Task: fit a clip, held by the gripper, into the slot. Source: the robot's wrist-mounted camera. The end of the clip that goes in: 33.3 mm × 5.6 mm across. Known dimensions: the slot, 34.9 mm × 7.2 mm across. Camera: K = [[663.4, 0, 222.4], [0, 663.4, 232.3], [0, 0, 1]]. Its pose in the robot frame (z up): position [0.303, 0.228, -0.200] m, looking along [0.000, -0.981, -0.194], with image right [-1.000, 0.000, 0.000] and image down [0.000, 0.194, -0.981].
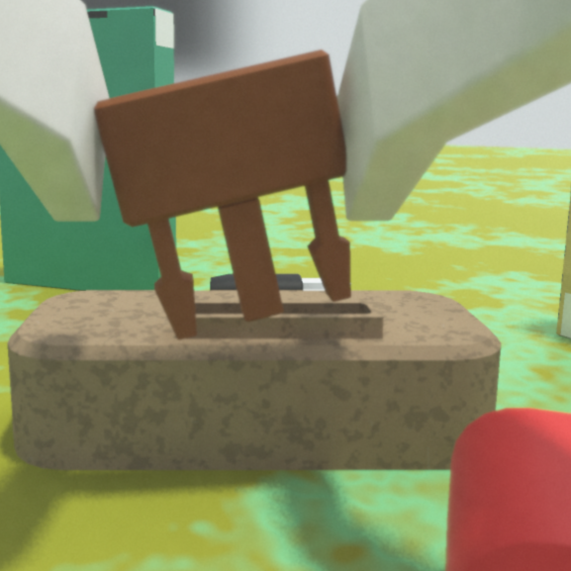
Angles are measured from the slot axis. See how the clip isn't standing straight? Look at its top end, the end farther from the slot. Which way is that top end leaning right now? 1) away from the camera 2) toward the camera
2

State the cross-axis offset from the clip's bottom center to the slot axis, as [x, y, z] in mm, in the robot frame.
[-3.9, -14.0, 0.0]

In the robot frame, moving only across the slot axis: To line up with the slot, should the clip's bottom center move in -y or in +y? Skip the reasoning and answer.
-y

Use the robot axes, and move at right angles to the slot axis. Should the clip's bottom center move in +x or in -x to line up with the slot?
-x

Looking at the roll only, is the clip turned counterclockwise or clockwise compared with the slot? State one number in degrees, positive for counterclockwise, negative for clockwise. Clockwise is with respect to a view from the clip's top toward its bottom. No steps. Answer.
+5

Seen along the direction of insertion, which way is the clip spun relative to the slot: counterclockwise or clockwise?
It's spun counterclockwise.

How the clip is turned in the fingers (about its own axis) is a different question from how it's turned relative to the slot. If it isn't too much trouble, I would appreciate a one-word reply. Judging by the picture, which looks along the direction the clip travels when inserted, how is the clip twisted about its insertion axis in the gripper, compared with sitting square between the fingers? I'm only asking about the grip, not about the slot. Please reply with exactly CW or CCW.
CCW

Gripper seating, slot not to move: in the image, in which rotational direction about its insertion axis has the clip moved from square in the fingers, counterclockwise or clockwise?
Counterclockwise

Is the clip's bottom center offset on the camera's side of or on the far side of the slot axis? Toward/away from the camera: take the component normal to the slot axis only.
camera's side

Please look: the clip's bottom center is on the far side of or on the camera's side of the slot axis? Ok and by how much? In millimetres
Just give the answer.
14.3 mm to the camera's side

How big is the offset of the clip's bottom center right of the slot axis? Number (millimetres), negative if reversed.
-2.8

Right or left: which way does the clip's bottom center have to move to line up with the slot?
right

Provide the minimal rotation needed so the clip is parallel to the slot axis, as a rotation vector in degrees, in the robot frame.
[2, -13, 0]

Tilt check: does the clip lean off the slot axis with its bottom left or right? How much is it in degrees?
13° right

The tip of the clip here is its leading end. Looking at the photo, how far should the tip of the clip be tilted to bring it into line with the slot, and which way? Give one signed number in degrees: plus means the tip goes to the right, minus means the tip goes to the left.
-13°

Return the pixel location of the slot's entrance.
(278, 308)

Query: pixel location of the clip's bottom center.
(262, 313)

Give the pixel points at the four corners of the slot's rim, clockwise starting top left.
(188, 302), (365, 302), (373, 314), (186, 314)

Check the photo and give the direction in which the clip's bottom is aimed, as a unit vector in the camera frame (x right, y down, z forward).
[0.22, 0.95, 0.23]

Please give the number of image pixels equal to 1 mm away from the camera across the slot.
1.6

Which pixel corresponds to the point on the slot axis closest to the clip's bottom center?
(278, 290)

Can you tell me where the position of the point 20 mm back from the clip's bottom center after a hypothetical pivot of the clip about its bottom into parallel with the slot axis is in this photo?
(264, 197)

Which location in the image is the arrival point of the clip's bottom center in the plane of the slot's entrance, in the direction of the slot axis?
(262, 333)
